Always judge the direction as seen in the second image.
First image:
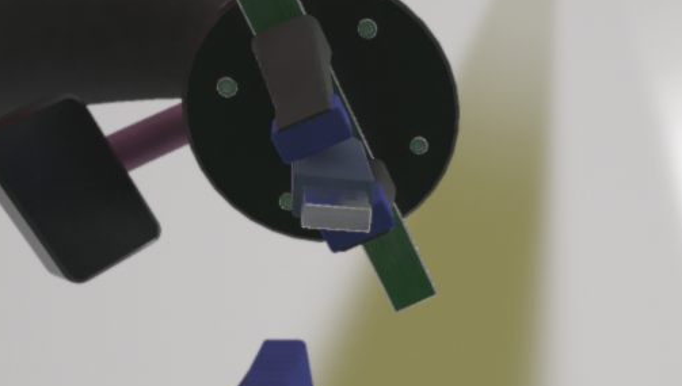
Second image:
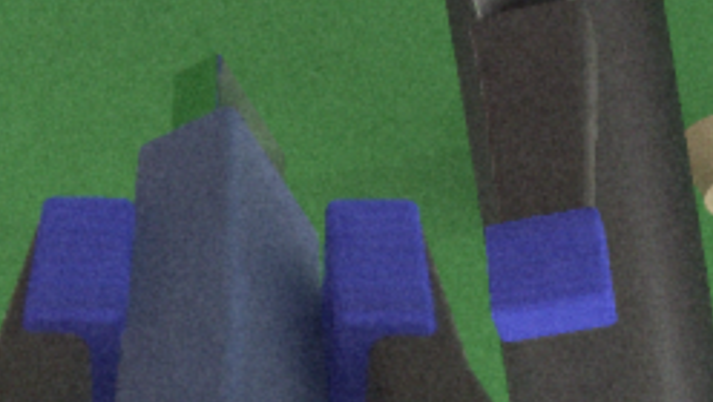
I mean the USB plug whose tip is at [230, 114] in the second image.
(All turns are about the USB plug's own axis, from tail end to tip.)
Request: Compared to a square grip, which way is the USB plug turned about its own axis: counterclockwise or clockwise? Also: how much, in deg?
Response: Counterclockwise, 30°
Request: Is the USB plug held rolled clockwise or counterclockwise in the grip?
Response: Counterclockwise
